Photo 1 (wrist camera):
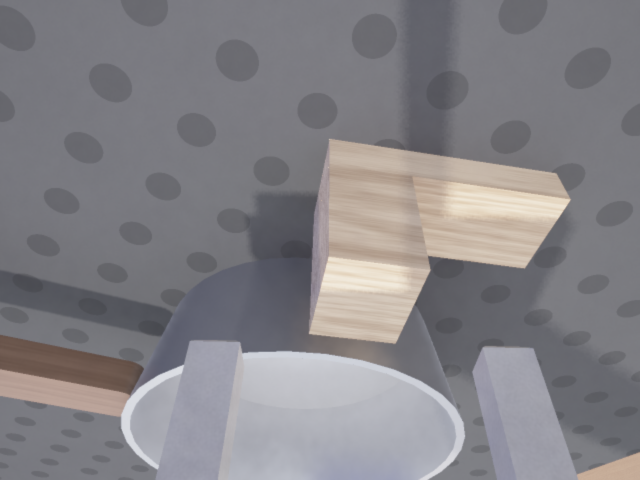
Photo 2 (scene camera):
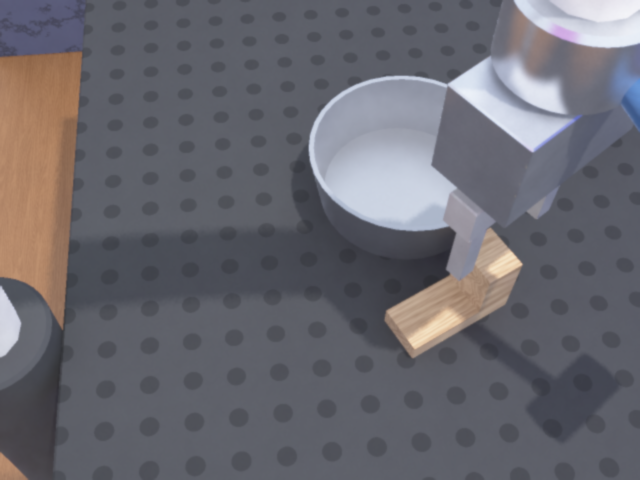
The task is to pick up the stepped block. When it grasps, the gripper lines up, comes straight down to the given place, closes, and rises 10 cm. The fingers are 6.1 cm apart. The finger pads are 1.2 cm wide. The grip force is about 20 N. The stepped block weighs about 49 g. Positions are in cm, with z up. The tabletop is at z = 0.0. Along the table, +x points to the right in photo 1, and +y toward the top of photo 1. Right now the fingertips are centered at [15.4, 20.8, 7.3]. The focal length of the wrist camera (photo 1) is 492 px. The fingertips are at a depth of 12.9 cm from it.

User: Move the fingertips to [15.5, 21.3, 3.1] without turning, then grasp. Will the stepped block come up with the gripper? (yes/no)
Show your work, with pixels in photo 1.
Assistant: Open fingertips: [261, 227] and [454, 231]
Their height above the table: 3.1 cm
Way in: clear.
The fingers overlap it by 2.6 cm from their tips.
Width at the pads: 2.8 cm
Once gripped, the pads press on it about 5° from head-on.
Weight: about 49 g
Center of mass: [401, 227], 1.5 cm horizontally from the middle of where it's gripped
The pads can hold that.
Answer: yes

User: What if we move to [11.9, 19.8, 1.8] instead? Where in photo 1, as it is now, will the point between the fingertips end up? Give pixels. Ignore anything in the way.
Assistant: [253, 234]

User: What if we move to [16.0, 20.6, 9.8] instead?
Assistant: [389, 451]

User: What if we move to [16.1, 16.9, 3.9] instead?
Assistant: [368, 333]

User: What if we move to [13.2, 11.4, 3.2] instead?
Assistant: [296, 391]

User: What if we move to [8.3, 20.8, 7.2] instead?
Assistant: [88, 347]

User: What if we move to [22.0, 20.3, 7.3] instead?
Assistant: [606, 367]

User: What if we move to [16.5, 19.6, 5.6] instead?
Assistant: [391, 328]
